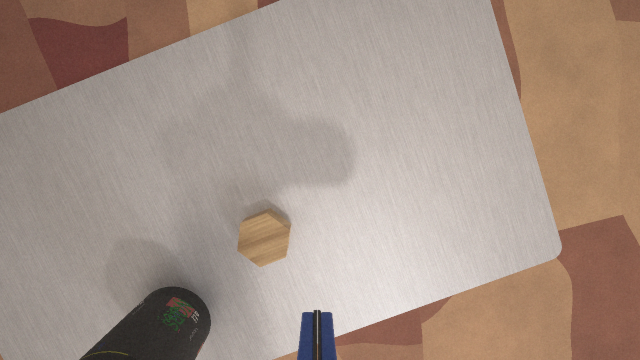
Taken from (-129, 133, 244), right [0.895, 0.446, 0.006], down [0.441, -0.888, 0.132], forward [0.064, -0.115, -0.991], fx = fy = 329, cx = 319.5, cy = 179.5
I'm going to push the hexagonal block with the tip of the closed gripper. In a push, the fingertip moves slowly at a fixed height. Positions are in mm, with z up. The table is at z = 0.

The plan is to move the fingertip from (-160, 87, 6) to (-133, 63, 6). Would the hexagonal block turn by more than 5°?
Yes
